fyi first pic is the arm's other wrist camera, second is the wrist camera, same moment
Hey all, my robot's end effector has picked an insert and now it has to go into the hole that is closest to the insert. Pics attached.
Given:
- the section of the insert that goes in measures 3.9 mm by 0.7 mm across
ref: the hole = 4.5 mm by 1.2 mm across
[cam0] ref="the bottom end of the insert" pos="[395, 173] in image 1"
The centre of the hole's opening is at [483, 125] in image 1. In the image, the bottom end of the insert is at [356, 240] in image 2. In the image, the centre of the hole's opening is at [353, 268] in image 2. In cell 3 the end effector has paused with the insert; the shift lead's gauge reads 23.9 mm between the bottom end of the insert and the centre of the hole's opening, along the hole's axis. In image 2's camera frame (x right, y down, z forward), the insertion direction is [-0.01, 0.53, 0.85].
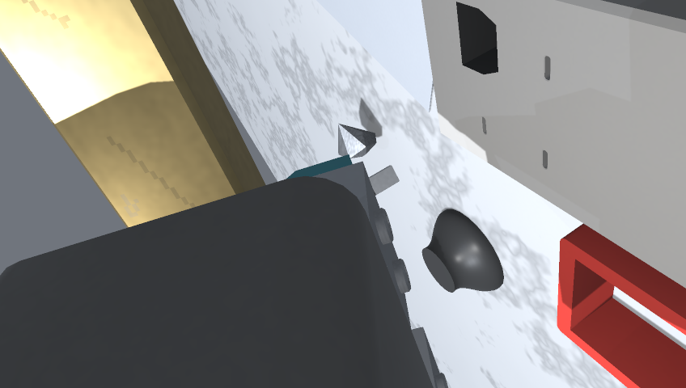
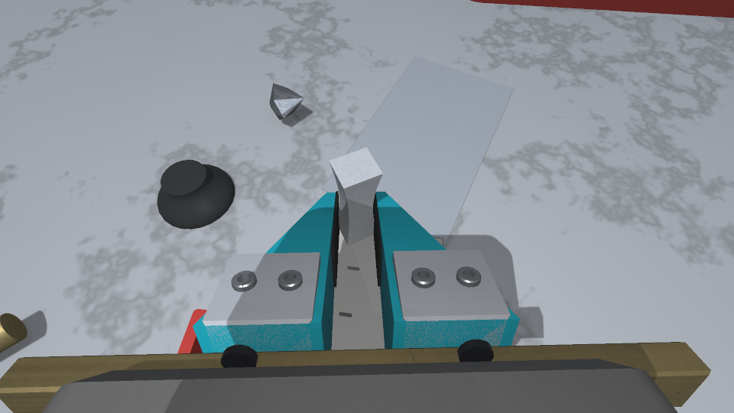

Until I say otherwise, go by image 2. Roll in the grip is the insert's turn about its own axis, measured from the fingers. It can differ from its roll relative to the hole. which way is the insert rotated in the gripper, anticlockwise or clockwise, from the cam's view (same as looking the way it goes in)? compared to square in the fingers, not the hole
anticlockwise
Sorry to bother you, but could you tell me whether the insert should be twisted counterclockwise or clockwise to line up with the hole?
Clockwise
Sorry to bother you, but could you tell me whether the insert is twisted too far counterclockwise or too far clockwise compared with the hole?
Counterclockwise
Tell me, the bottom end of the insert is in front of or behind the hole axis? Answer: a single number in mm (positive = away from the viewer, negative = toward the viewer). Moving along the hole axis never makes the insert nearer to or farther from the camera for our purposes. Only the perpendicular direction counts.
0
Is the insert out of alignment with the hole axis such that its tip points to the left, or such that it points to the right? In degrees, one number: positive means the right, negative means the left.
0.0
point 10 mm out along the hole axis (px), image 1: [448, 146]
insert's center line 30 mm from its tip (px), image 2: [355, 187]
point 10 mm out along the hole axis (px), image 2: [353, 257]
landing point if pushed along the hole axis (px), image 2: [357, 268]
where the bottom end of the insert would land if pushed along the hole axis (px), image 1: [483, 120]
